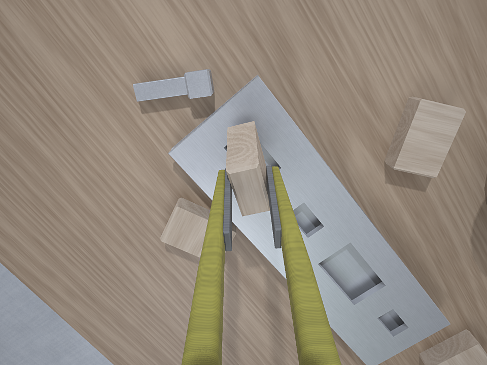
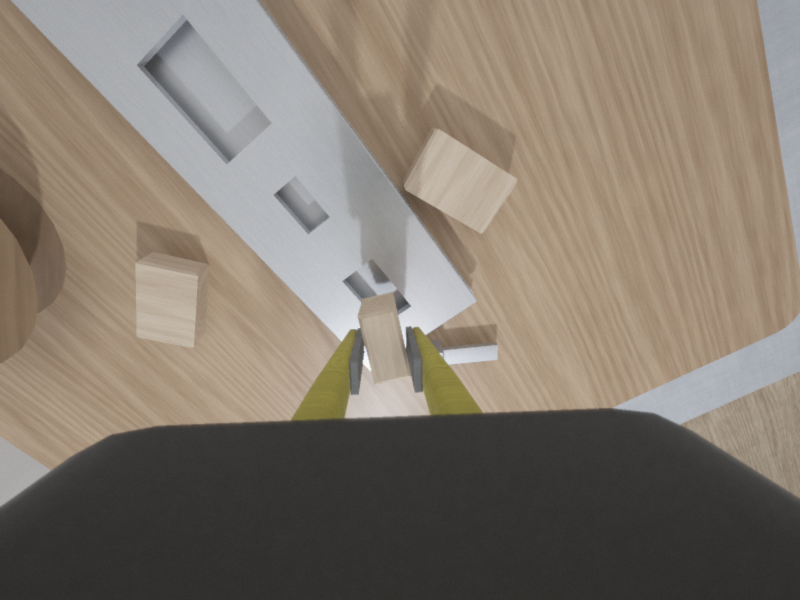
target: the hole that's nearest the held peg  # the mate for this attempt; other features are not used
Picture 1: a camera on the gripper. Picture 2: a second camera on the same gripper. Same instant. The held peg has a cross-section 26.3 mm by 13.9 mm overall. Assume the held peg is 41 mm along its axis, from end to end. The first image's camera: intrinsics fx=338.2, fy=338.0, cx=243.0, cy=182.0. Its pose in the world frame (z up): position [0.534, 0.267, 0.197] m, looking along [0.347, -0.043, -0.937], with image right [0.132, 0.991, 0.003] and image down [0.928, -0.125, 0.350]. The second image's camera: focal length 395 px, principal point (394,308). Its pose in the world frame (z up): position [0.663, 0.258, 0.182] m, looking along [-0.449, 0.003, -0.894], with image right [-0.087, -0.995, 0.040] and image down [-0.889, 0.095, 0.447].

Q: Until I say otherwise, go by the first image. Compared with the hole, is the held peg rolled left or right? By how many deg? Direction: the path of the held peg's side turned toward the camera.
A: right, 25°
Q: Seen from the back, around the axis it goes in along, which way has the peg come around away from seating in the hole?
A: Clockwise
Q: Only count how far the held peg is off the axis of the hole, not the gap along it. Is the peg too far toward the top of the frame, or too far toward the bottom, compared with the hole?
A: Too far toward the top
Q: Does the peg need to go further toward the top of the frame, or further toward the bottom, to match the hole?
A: Further toward the bottom
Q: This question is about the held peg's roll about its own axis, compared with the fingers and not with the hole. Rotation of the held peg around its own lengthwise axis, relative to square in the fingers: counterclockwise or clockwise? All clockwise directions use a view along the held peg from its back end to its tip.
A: counterclockwise
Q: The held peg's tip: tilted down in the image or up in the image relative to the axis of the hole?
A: up
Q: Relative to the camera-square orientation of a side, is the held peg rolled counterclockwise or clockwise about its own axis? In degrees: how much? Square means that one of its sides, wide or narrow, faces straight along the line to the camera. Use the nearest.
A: counterclockwise, 11°
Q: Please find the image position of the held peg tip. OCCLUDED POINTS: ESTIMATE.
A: (247,145)
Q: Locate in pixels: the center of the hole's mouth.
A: (252,158)
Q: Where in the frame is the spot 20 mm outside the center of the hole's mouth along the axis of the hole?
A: (254,169)
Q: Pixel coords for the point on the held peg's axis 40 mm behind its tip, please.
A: (250,191)
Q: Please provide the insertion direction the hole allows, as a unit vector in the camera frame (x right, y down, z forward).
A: [0.00, -0.35, 0.94]
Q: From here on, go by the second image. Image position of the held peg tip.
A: (384,322)
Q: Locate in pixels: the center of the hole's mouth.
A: (377,293)
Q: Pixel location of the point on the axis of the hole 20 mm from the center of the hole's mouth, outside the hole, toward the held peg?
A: (377,313)
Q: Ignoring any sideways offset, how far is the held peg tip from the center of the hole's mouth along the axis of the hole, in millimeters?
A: 9.5 mm
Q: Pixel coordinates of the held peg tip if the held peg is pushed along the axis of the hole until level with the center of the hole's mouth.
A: (384,313)
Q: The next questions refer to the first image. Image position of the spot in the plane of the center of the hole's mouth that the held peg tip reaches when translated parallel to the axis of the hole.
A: (246,140)
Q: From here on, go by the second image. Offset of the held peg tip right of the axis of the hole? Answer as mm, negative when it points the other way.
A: 2.9
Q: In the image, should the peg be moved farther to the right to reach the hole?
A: No
